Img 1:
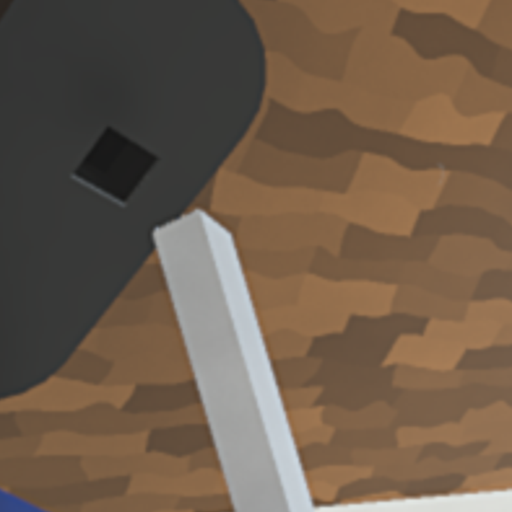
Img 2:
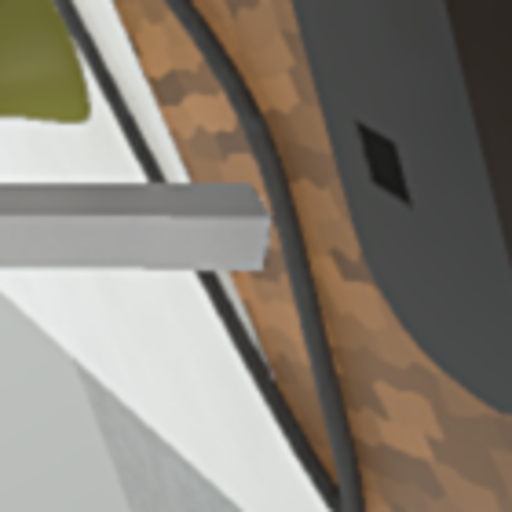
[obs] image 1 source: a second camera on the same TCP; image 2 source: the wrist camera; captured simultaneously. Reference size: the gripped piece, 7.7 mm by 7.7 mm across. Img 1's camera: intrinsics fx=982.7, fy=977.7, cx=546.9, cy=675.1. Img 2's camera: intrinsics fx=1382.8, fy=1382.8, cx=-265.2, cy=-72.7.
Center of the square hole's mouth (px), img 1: (116, 167)
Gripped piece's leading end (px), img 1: (191, 230)
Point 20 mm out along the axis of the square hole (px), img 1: (172, 258)
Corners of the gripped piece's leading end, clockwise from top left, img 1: (156, 229), (197, 209), (225, 231), (185, 250)
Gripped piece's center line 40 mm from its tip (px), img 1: (270, 492)
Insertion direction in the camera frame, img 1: [-0.52, -0.80, 0.30]
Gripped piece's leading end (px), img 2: (259, 225)
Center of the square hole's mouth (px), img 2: (382, 163)
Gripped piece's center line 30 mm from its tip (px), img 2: (19, 225)
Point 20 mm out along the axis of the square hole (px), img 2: (232, 221)
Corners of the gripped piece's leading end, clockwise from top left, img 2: (253, 186), (272, 217), (264, 265), (245, 233)
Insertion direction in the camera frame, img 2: [0.94, -0.35, 0.04]
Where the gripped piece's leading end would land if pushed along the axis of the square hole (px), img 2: (376, 180)
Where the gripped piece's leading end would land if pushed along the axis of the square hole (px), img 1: (146, 159)
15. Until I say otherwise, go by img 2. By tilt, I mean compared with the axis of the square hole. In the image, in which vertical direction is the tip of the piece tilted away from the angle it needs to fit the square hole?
Down
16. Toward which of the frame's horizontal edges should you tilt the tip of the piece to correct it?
Toward the top edge
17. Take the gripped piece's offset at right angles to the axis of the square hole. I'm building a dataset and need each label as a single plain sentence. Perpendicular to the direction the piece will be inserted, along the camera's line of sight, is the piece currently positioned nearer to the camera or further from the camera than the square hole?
It is positioned further from the camera.
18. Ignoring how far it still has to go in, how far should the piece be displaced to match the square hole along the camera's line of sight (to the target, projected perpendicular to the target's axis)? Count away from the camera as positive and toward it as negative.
-4.2 mm
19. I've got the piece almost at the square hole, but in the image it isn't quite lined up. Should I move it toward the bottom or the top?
top
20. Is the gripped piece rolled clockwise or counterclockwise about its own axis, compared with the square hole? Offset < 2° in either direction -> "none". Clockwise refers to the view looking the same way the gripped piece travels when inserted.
Clockwise
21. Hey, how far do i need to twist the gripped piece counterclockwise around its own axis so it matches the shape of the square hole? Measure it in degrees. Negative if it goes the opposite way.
+11
